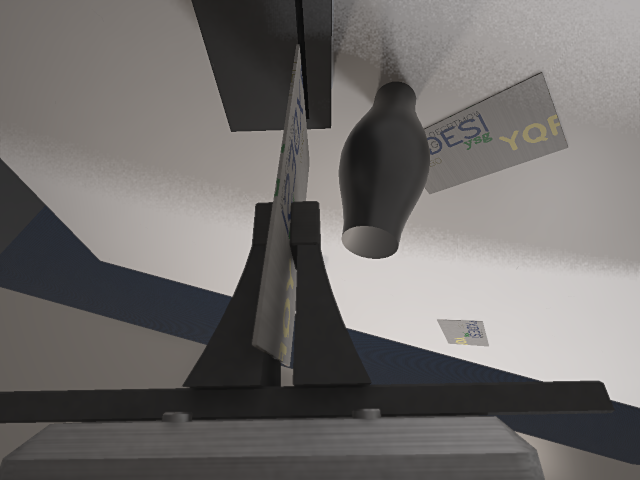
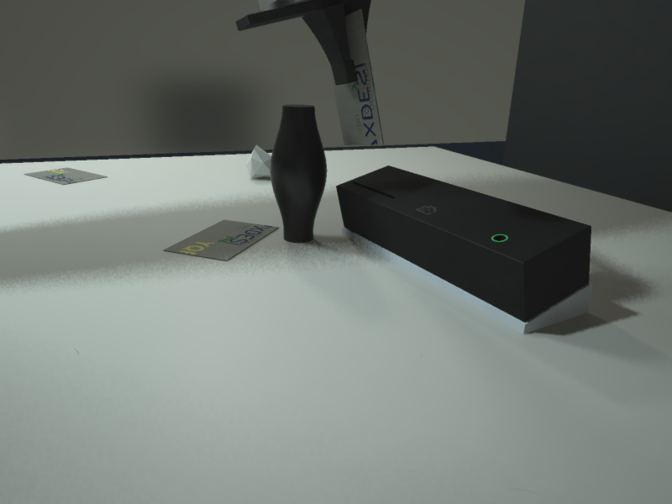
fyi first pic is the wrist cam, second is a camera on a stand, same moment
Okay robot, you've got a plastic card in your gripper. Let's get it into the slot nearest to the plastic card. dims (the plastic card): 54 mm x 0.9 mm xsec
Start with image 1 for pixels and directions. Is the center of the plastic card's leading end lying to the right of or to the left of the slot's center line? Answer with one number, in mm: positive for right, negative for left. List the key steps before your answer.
Leading end at (304, 114), slot at (302, 62)
Gap along the axis ≈ 35.3 mm
Pushed straight in, it lands at (305, 65)
Its miss has a component of 2.7 px right
Scale that way ≈ 2.31 px/mm
Offset = 2.7 / 2.31 = 1.2 mm
Answer: 1.2

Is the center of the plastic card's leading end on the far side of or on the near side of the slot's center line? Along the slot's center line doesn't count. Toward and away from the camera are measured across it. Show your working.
Image 1: leading end at (304, 114), slot at (302, 62)
Image 2: leading end at (362, 144), slot at (372, 189)
Let g be the gap along the axis, d the offset away from image 1's camera, and s the offset to the right in image 1
s ≈ 1.2 mm
In image 1 it looks 17.1 mm out along the axis: 0.45 g + 0.89 d - 0.01 s = 17.1
In image 2 it looks 33.2 mm out along the axis: 0.93 g + 0.32 d - 0.16 s = 33.2
Solving: g = 35.5 mm, d = 1.3 mm
Answer: Far side

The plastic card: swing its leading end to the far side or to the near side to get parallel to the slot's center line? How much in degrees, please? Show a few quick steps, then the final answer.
Leading end at (304, 114)
50 mm back along its center line: (290, 234)
If it were straight, that would be at (302, 221)
The difference has a component of 16.0 px to the far side
At about 1.99 px/mm, that's 16.0 / 1.99 = 8.0 mm
Its rear end leans asin(8.0 / 50) = 9° that way, so its leading end points to the near side
Answer: Far side, 9 degrees

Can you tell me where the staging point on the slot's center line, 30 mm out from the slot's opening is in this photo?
(301, 103)

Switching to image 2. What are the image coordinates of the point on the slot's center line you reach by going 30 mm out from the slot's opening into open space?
(366, 151)

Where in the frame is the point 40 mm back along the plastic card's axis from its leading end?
(352, 88)

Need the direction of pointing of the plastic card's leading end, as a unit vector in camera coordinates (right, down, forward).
[0.19, 0.94, 0.29]

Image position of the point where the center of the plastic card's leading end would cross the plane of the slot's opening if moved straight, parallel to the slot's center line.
(370, 189)

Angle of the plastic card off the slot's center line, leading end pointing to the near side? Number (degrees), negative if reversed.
10

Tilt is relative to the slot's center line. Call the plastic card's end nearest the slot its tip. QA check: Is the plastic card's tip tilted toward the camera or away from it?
The tip is tilted 10° toward the camera.
